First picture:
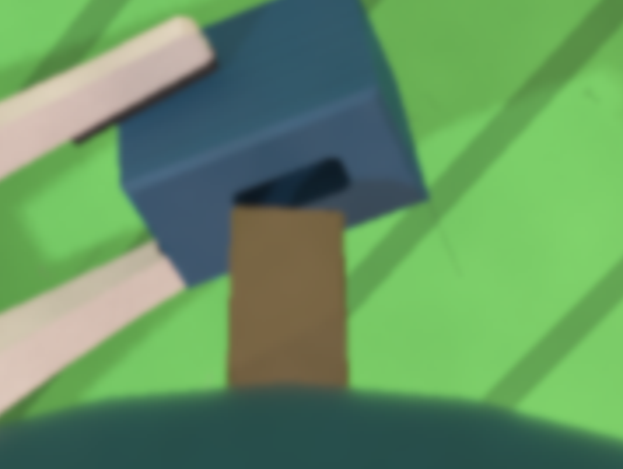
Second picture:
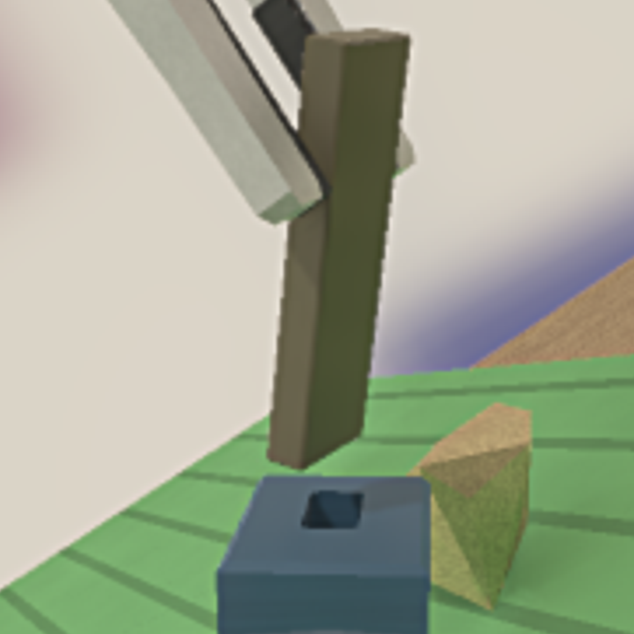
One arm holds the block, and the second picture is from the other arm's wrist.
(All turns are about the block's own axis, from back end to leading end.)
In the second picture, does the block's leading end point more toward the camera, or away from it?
Away
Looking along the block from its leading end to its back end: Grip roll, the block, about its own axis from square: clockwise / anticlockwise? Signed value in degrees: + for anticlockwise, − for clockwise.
3
